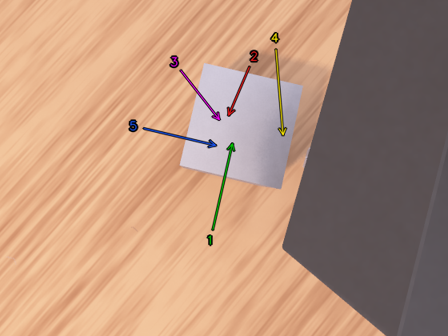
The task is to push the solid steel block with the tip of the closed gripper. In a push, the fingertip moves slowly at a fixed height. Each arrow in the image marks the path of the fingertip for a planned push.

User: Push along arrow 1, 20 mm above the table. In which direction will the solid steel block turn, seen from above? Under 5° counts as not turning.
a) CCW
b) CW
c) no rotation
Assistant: c
